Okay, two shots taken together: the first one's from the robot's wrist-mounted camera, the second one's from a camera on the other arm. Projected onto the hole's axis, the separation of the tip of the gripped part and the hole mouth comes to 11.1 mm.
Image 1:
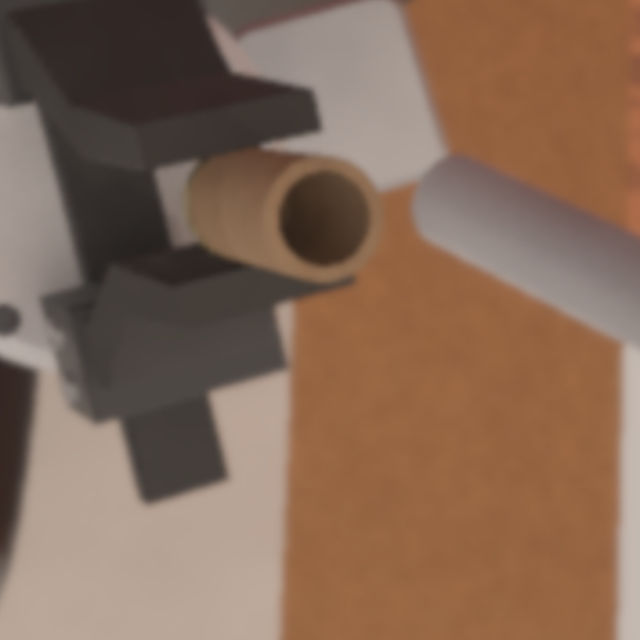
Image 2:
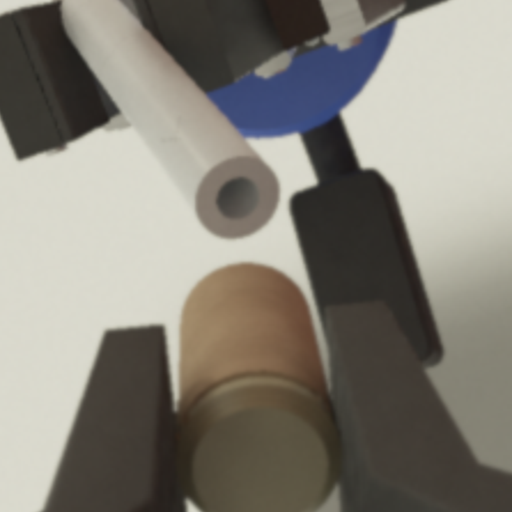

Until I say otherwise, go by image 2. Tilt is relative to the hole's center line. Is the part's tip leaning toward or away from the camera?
It's leaning away from the camera.

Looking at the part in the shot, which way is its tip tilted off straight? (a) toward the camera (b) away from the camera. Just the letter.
b

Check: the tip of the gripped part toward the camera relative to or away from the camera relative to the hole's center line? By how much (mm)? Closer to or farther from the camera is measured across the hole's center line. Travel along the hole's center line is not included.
Toward, 10 mm
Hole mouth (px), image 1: (324, 219)
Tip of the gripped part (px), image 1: (451, 199)
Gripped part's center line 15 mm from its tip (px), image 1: (538, 242)
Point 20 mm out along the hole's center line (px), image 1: (398, 233)
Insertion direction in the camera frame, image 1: [-0.53, -0.15, 0.84]
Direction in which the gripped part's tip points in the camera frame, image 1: [-0.66, -0.36, 0.66]
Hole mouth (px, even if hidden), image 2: (246, 324)
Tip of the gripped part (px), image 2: (238, 198)
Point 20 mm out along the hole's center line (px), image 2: (239, 259)
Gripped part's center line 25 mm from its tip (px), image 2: (176, 122)
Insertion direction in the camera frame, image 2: [0.07, 0.32, -0.94]
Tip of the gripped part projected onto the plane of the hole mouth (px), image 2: (241, 230)
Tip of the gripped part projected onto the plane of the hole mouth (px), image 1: (409, 193)

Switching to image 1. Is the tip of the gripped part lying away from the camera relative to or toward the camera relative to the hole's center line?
Away

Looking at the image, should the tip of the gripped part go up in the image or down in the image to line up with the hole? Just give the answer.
Down

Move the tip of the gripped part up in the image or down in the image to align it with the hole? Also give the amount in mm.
Down, 4 mm
